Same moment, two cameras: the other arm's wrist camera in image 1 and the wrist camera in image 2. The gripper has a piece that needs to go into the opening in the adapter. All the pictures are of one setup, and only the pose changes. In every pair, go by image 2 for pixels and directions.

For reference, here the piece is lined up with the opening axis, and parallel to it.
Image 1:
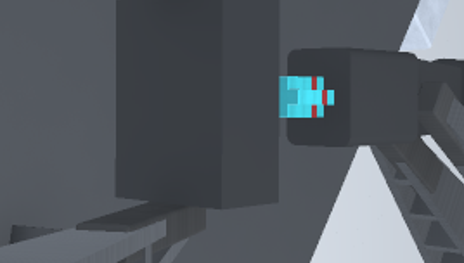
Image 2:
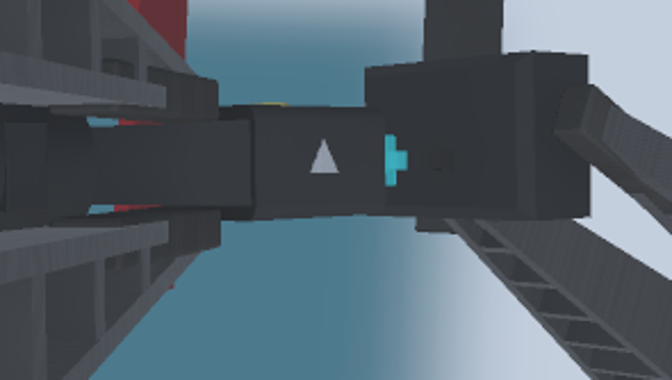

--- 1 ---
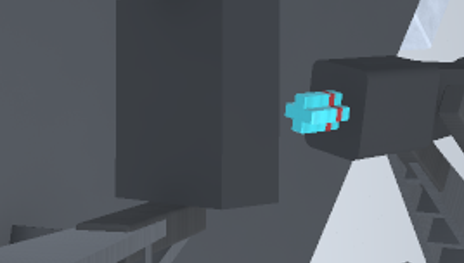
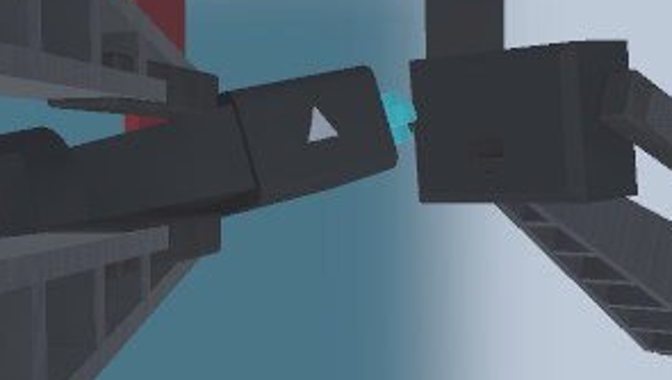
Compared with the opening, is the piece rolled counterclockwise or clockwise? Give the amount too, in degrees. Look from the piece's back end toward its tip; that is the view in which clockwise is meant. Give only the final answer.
counterclockwise, 12°

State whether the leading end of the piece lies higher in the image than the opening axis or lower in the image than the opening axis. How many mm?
higher, 6 mm

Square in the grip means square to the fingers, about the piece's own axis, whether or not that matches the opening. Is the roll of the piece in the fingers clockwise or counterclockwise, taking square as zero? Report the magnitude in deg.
counterclockwise, 12°

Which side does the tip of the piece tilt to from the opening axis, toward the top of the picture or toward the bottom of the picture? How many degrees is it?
up, 6°

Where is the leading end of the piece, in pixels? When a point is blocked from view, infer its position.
(399, 116)

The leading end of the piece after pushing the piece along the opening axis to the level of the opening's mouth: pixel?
(497, 108)

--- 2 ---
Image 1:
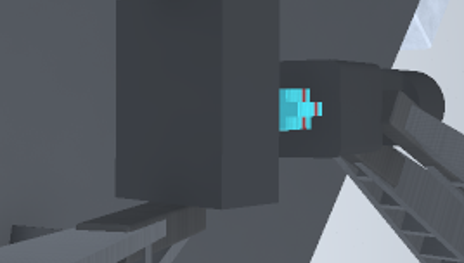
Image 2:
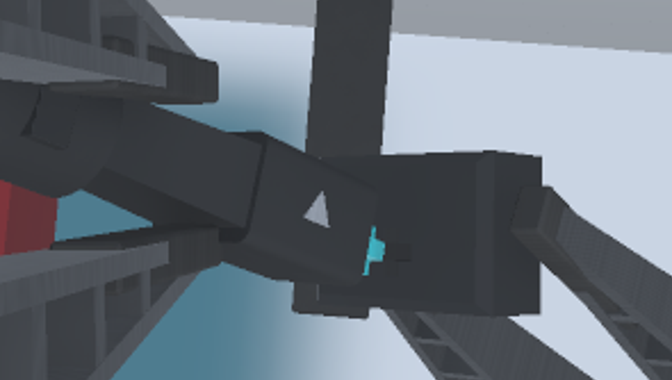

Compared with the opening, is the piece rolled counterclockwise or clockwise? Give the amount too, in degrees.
clockwise, 1°

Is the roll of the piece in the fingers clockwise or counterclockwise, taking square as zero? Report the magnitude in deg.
0°

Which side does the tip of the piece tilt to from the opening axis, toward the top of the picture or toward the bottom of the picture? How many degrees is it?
down, 14°

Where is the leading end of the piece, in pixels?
(365, 251)

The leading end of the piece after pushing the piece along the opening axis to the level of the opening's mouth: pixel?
(403, 252)

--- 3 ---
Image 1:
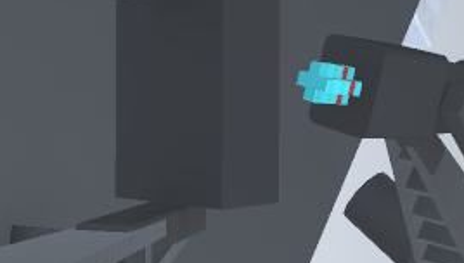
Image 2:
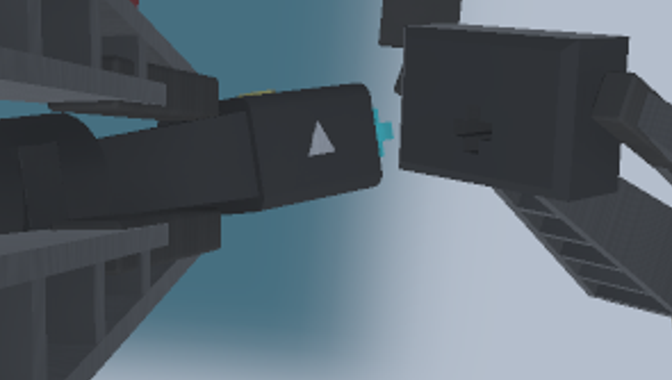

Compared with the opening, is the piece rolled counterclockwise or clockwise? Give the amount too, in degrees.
counterclockwise, 13°

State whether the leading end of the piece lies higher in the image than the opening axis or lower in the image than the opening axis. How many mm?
higher, 1 mm

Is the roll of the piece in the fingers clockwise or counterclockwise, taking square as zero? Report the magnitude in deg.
counterclockwise, 5°

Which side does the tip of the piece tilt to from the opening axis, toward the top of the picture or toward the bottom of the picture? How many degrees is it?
up, 2°

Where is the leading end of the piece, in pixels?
(374, 132)

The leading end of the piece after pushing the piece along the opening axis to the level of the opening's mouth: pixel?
(457, 122)

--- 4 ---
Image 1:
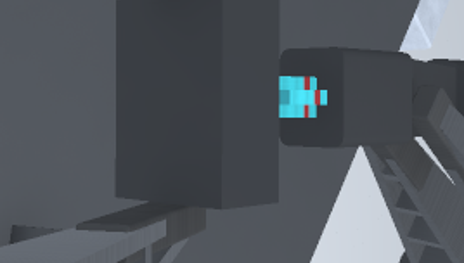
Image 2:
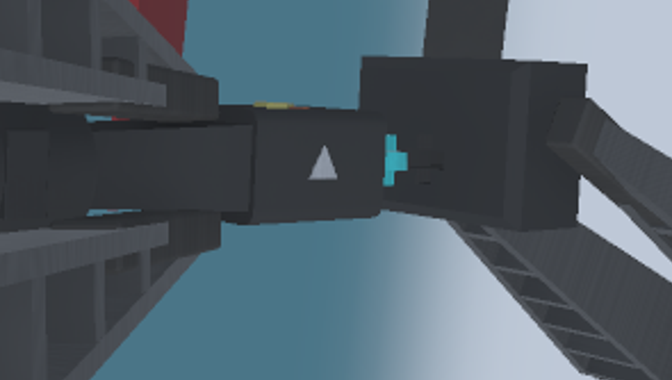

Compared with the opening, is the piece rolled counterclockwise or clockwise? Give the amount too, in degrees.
0°

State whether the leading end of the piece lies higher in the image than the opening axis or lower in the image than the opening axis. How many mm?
0 mm

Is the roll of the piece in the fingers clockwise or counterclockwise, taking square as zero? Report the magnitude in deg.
clockwise, 6°

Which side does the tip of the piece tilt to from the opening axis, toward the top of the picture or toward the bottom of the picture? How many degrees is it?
0°

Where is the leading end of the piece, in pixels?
(389, 159)

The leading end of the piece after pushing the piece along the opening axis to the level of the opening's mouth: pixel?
(424, 158)
